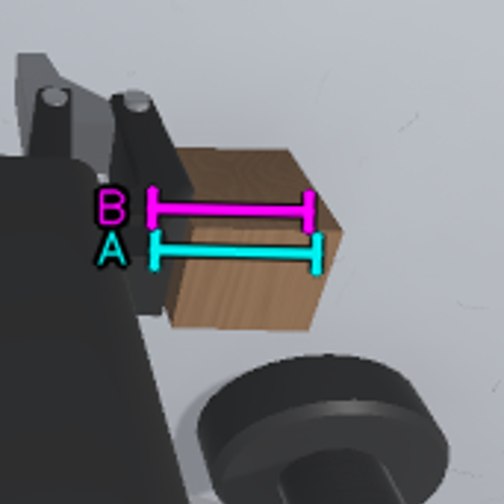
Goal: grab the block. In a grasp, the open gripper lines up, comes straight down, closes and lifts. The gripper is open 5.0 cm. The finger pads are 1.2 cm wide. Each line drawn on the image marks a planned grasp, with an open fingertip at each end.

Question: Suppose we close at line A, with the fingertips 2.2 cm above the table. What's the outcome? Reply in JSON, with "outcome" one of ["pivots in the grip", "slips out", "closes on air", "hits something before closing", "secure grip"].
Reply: {"outcome": "secure grip"}
